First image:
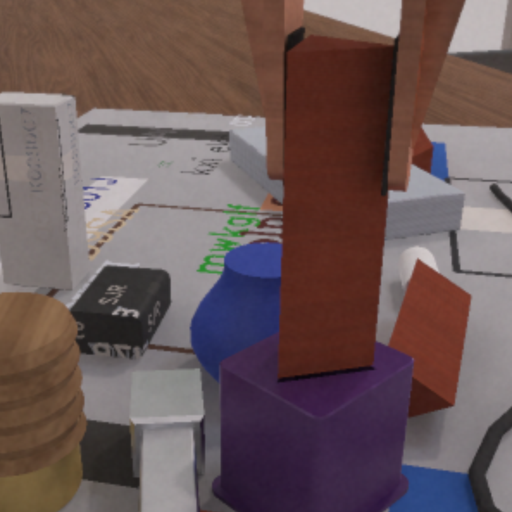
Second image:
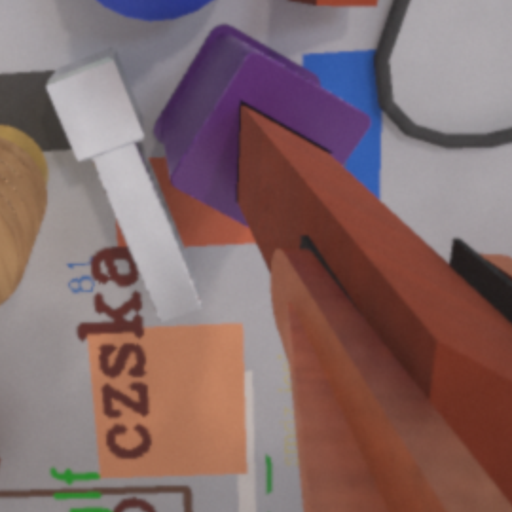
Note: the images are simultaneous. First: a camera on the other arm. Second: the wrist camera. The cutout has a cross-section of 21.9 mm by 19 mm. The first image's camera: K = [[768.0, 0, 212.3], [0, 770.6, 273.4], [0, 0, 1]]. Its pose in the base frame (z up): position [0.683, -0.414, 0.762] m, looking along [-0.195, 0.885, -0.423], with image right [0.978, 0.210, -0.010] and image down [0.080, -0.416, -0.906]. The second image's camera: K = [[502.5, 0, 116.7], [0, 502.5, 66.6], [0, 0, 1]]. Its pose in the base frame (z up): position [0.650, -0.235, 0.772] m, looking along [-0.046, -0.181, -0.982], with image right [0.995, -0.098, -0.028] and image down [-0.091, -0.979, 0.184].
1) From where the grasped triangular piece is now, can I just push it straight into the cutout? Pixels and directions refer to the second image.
Yes. It's lined up and straight, so push it straight in.
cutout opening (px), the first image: (317, 360)
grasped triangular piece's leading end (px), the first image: (316, 356)
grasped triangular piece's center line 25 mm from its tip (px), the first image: (322, 247)
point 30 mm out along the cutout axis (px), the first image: (324, 227)
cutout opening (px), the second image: (269, 152)
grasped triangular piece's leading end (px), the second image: (269, 154)
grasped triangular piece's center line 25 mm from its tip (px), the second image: (314, 214)
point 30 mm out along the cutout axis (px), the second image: (326, 226)
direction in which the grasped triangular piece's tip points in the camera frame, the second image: [0.03, -0.19, 0.98]
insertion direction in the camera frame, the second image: [0.03, -0.18, 0.98]
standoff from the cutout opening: 0.9 mm
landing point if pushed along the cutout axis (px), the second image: (268, 153)
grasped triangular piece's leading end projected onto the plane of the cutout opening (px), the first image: (316, 360)
